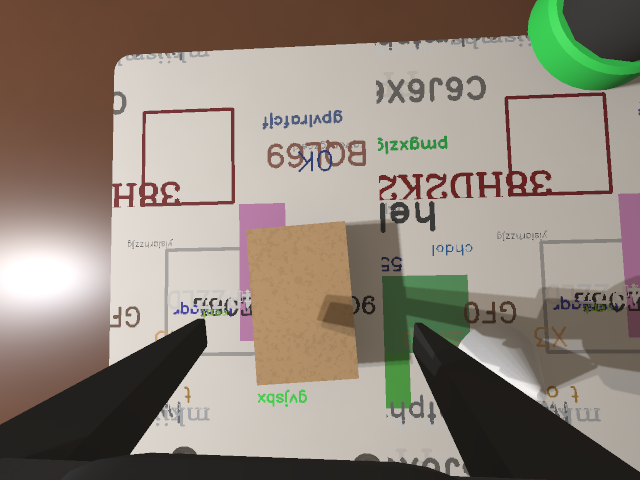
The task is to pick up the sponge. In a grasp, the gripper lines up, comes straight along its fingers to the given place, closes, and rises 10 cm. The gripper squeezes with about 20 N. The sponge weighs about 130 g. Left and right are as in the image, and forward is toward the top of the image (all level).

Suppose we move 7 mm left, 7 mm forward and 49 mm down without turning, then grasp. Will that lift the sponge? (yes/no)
yes
